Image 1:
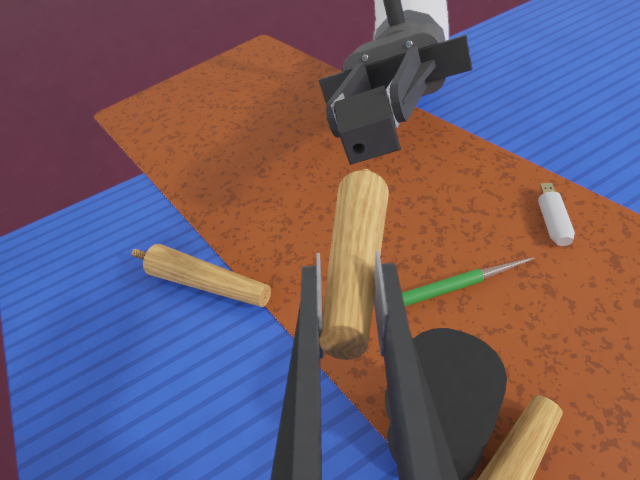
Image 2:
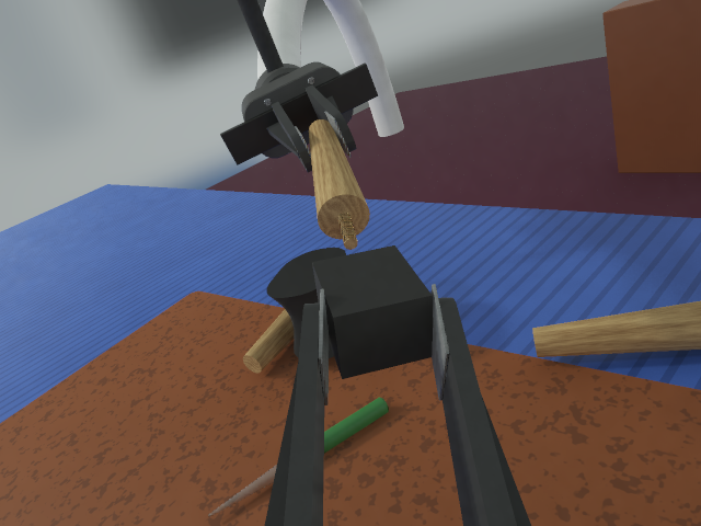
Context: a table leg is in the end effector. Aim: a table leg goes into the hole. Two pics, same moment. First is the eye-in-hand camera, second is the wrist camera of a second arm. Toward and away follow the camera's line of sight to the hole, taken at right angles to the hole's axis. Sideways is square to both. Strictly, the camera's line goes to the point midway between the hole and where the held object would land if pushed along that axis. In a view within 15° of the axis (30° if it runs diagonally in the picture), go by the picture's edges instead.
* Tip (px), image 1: (365, 173)
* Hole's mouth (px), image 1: (358, 148)
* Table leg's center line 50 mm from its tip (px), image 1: (358, 227)
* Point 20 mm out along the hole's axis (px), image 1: (361, 169)
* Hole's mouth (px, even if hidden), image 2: (375, 281)
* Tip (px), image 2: (351, 244)
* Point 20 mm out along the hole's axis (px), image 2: (361, 257)
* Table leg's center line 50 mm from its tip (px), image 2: (335, 184)
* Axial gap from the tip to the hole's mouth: 28.6 mm
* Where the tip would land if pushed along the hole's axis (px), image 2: (369, 277)
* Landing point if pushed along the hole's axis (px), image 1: (361, 144)

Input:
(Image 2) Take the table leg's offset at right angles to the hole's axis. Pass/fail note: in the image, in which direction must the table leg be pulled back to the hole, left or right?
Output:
Right

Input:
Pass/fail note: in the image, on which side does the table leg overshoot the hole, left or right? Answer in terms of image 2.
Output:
Left

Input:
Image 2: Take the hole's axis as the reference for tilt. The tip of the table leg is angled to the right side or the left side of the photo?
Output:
It is angled to the left side.

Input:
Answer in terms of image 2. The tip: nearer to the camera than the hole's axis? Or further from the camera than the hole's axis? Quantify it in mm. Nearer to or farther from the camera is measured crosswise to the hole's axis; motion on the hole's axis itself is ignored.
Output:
Nearer, 2.8 mm

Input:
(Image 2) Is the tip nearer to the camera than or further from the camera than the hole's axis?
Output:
Nearer

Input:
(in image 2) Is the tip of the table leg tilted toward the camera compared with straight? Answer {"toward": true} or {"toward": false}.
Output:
{"toward": false}

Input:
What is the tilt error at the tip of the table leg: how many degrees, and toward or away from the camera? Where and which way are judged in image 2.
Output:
7.3° away from the camera

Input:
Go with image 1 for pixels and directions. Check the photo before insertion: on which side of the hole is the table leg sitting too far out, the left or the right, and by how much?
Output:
The right, 1.7 mm

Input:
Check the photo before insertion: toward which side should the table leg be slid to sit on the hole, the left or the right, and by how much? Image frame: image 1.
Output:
The left, 1.7 mm
